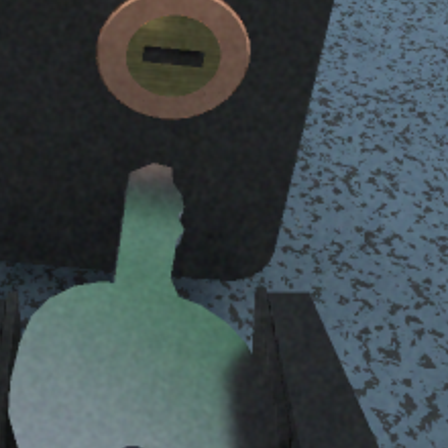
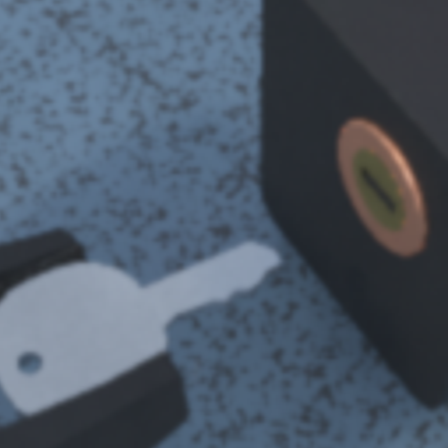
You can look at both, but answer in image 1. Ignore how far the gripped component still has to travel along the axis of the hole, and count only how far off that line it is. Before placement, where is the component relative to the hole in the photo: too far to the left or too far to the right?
It's too far to the left.
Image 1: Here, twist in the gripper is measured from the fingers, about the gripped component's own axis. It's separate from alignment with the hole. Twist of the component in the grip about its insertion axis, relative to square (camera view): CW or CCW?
CW
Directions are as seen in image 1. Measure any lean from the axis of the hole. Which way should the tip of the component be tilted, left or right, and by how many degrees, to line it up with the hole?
Left, 5.7 degrees
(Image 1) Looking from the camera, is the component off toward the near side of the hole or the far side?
Far side
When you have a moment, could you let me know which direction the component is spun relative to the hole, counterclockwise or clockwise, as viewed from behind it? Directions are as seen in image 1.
Clockwise
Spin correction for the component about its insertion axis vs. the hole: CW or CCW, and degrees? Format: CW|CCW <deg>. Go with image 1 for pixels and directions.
CCW 5.5
